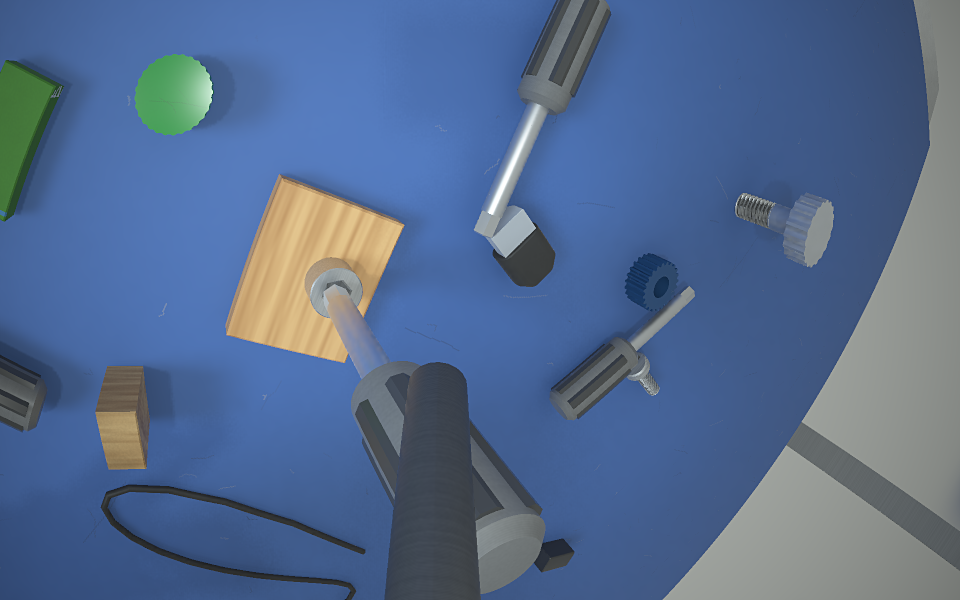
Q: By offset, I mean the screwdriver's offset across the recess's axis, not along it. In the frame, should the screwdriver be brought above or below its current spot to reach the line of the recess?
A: Below

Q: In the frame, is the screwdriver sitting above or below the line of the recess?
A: Above

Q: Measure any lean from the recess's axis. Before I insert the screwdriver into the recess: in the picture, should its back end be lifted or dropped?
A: Lifted

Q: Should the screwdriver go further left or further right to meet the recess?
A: right

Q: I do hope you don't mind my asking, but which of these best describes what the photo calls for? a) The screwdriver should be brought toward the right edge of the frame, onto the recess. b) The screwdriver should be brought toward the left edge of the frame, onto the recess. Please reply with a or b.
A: a
